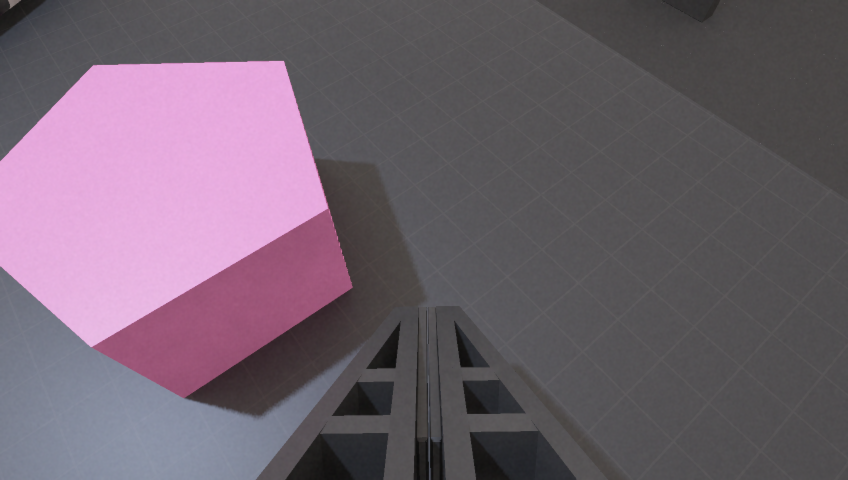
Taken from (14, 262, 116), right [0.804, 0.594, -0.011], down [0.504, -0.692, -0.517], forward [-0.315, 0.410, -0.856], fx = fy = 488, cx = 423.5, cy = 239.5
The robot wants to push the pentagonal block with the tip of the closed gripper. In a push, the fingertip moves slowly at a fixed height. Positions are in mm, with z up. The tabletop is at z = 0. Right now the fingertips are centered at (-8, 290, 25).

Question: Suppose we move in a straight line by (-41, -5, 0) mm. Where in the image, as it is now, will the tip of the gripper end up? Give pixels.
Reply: (263, 241)

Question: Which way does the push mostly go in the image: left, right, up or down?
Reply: left

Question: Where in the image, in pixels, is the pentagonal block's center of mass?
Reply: (189, 213)

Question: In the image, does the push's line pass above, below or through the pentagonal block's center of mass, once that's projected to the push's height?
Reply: Through it

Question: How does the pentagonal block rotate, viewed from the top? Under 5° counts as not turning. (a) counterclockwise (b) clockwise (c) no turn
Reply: c

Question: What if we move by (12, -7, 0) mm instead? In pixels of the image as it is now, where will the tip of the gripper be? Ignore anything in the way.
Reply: (455, 393)

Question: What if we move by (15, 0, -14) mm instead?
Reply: (486, 390)

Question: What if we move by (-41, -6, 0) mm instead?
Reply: (258, 244)
